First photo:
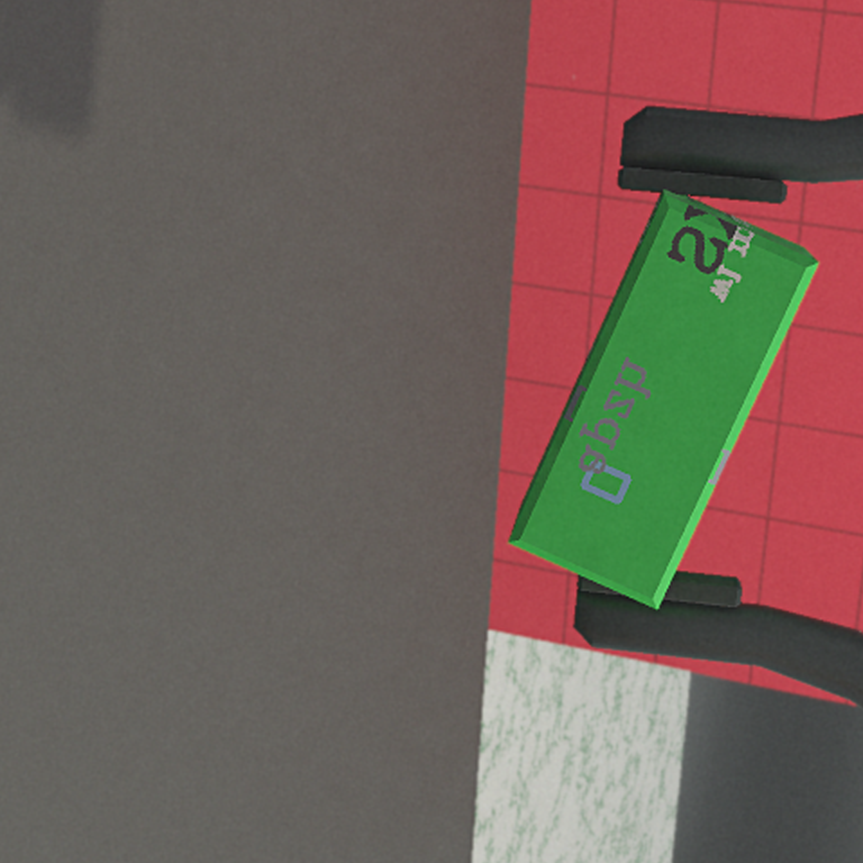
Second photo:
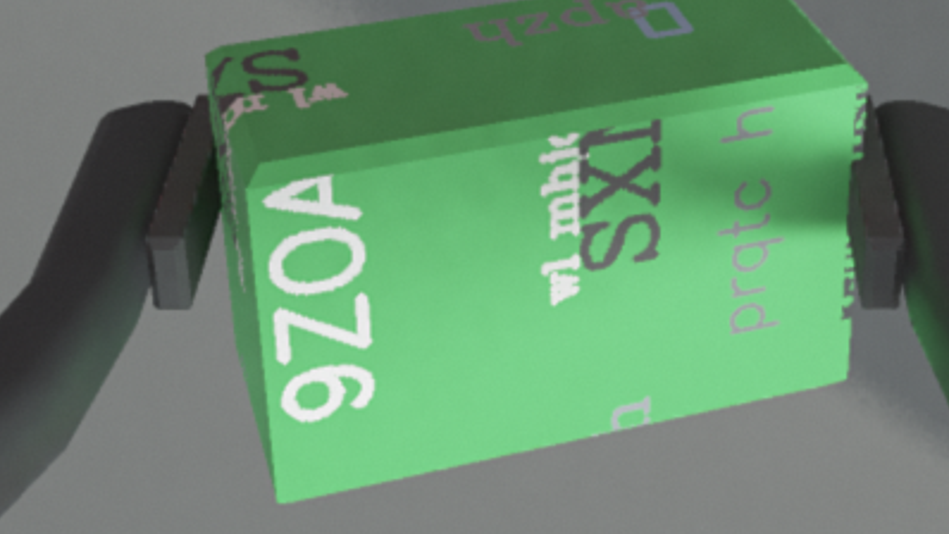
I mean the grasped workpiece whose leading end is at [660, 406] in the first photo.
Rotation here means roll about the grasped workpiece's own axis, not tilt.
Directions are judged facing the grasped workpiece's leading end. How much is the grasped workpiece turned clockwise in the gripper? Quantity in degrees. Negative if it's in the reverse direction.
18
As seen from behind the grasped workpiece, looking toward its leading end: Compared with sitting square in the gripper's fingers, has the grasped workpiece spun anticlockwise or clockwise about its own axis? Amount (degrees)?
18° anticlockwise
